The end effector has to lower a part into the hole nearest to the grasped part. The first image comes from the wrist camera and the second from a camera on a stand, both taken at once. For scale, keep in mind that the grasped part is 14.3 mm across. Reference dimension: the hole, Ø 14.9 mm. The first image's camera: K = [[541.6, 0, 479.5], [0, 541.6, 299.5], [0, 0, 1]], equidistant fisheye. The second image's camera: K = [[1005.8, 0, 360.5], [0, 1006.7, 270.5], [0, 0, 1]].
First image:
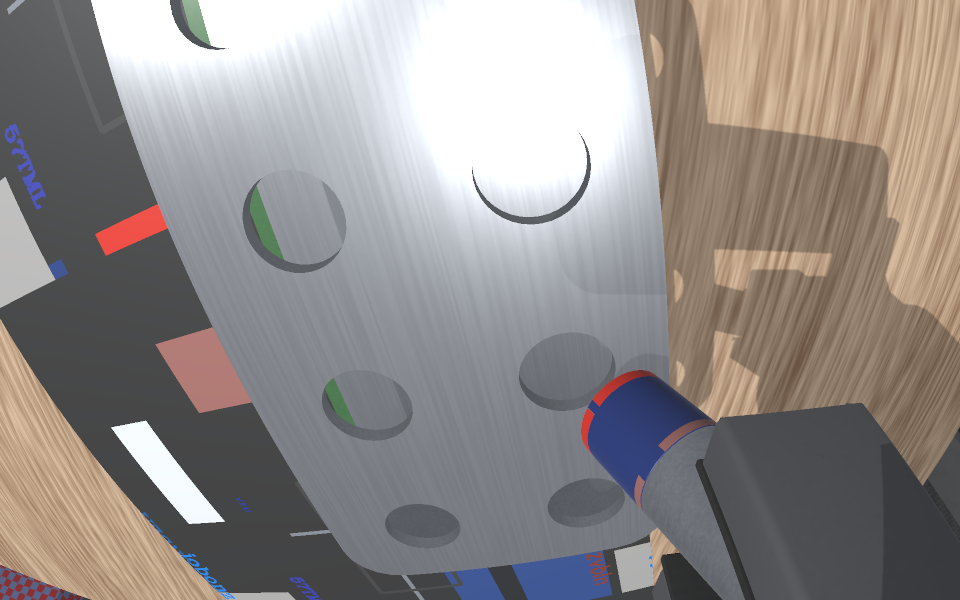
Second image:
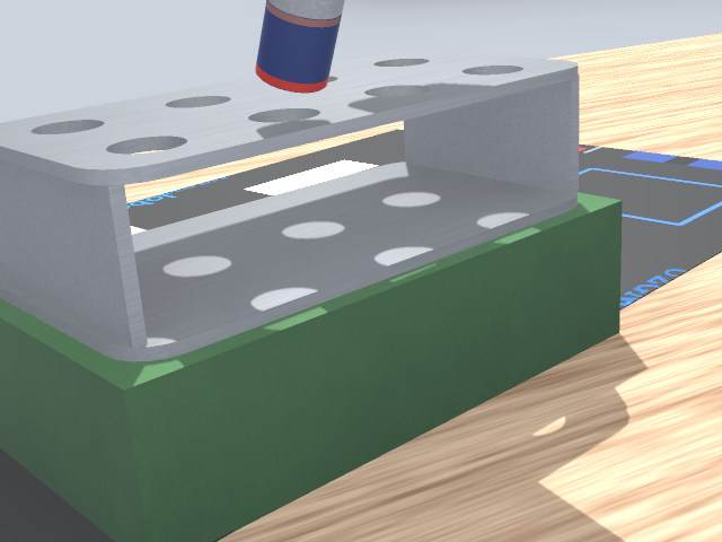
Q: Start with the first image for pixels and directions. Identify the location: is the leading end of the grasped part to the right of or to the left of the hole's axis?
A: right

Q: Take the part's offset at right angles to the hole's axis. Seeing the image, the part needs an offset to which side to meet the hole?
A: The left

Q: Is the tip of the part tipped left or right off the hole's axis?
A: left

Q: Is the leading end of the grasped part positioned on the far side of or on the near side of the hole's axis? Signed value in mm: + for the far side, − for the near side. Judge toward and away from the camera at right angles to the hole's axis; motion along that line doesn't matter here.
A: 3.1

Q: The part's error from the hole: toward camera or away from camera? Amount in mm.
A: Away from camera, 3.1 mm.
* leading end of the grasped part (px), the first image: (623, 413)
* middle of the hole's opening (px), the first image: (567, 373)
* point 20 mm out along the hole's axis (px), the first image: (588, 470)
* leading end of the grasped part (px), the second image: (291, 77)
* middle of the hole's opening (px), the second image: (284, 115)
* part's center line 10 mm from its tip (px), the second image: (300, 29)
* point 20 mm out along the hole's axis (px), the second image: (275, 14)
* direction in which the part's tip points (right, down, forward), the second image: [-0.21, 0.81, 0.55]
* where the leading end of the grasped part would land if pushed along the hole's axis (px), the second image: (295, 120)
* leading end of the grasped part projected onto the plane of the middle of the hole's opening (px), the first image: (611, 377)
